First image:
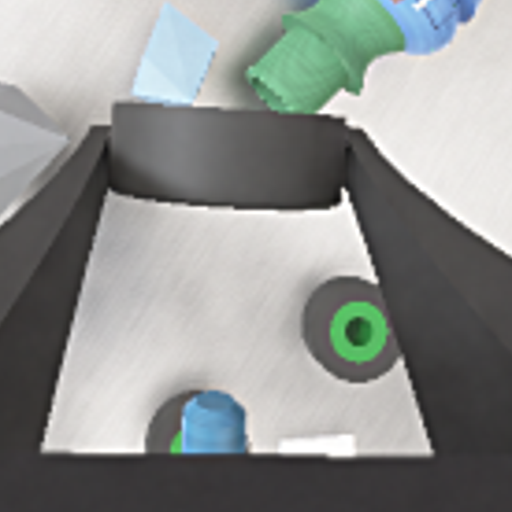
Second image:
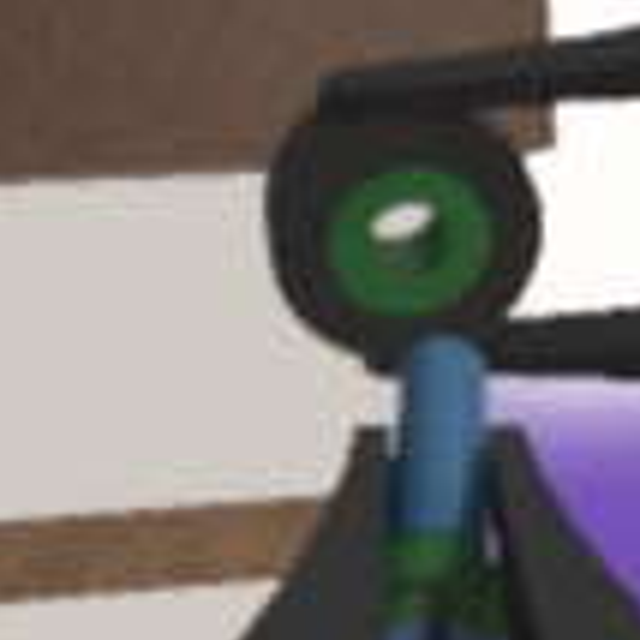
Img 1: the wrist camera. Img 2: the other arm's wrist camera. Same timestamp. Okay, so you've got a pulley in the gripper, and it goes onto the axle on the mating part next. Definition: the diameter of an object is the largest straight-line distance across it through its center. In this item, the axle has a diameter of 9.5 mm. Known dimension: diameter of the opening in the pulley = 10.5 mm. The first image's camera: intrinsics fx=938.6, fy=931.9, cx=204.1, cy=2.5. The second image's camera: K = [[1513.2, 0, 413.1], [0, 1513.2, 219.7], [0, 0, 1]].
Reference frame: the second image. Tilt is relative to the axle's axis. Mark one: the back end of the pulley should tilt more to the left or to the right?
right

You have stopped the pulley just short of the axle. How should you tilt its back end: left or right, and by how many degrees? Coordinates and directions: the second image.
Right, 11°

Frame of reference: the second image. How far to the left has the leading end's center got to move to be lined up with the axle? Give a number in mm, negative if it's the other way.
-4.7

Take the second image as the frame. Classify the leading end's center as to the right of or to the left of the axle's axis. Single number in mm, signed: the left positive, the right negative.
4.7

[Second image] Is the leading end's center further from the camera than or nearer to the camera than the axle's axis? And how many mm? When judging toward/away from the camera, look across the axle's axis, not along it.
1.7 mm further

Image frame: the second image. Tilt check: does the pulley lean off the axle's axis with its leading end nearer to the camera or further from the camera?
nearer

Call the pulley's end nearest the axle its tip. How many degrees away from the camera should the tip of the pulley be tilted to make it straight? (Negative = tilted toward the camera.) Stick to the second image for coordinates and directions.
5°
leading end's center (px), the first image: (224, 196)
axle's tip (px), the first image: (214, 400)
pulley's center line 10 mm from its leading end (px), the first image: (228, 131)
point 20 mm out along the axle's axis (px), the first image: (217, 271)
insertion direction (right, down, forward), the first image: [-0.02, 1.00, 0.08]
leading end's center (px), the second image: (410, 243)
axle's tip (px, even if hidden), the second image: (443, 365)
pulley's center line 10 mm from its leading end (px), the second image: (398, 211)
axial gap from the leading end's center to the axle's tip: 29.8 mm
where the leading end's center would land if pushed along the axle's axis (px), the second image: (399, 376)
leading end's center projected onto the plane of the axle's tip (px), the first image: (220, 384)
